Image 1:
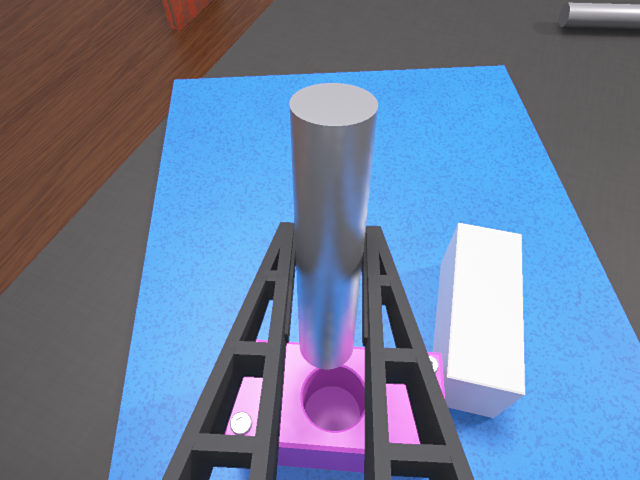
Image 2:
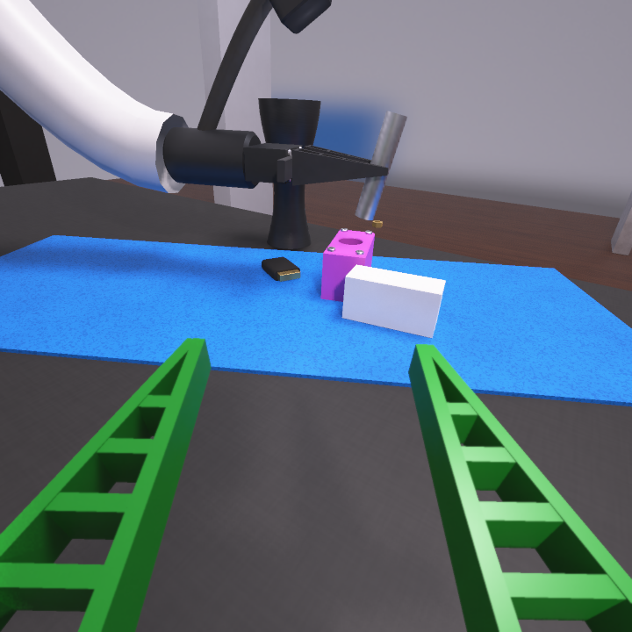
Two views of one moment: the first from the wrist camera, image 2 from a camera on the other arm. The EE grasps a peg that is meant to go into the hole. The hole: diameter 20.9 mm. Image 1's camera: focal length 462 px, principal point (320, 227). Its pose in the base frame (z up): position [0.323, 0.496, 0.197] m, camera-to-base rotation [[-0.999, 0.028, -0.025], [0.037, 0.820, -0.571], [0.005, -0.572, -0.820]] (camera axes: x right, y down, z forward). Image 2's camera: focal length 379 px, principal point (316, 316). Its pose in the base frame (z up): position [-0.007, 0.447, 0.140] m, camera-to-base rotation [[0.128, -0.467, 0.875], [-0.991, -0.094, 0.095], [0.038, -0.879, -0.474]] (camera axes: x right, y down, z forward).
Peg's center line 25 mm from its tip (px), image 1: (328, 291)

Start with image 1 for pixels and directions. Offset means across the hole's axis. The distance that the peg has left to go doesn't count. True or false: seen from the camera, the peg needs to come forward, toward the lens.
True
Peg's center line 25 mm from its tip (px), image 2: (373, 187)
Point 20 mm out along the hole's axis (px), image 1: (336, 377)
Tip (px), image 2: (364, 216)
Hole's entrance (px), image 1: (334, 396)

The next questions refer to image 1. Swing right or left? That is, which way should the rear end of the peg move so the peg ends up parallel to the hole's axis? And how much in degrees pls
1° right
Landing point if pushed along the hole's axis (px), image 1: (325, 367)
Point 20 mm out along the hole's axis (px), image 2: (352, 217)
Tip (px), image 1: (326, 344)
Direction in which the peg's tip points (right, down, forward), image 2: [-0.25, 0.83, 0.49]

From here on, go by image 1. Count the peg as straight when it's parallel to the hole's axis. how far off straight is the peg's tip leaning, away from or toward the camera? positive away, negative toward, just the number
-12°
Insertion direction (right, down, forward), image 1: [0.00, 0.57, 0.82]
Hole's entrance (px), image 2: (350, 240)
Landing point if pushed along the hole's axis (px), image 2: (361, 240)
